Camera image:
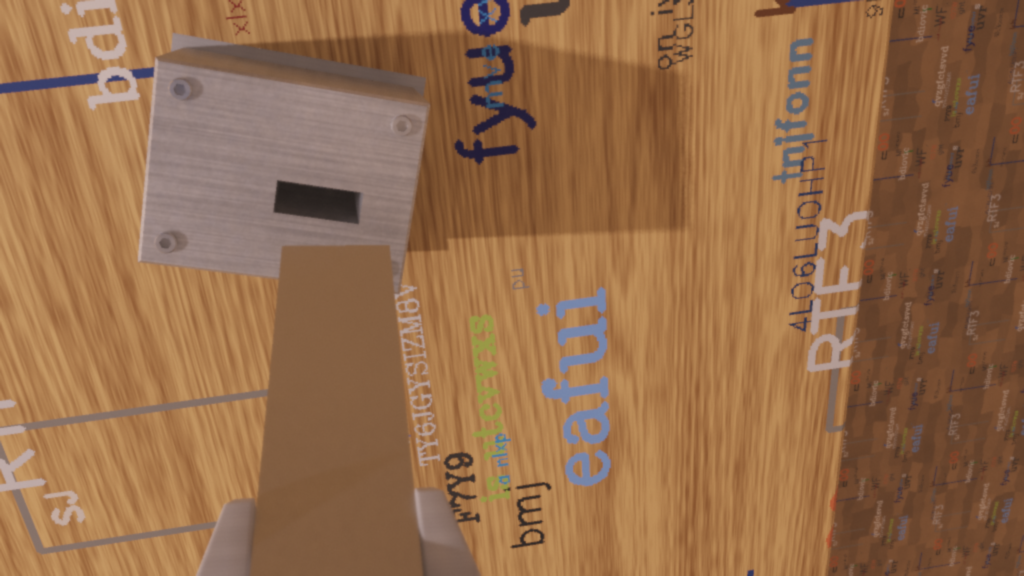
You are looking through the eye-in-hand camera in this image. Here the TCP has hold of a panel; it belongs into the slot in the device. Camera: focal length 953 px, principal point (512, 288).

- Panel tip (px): (336, 261)
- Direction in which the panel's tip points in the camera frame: [-0.16, -0.52, 0.84]

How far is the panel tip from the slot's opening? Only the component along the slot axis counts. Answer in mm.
Unclear when looking along the axis: probably 44 to 66 mm. A side view would settle it.
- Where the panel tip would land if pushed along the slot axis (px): (333, 205)
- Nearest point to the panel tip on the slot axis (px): (317, 257)

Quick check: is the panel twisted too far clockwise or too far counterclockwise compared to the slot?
counterclockwise

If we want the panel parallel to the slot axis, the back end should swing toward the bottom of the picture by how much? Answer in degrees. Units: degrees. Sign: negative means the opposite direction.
-14.5

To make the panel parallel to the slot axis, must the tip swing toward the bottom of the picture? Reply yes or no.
Yes

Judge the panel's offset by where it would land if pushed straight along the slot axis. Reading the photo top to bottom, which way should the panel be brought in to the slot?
Toward the top

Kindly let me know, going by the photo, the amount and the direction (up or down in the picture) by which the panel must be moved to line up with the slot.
Up, 1 mm

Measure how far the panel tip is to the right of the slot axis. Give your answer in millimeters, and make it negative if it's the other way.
3
